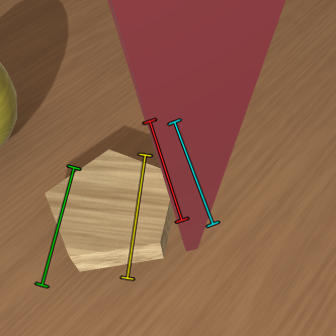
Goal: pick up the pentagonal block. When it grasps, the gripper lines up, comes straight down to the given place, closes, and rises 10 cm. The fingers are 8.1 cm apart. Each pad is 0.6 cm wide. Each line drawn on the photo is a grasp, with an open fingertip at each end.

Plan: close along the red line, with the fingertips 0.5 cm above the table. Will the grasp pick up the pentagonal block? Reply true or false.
false
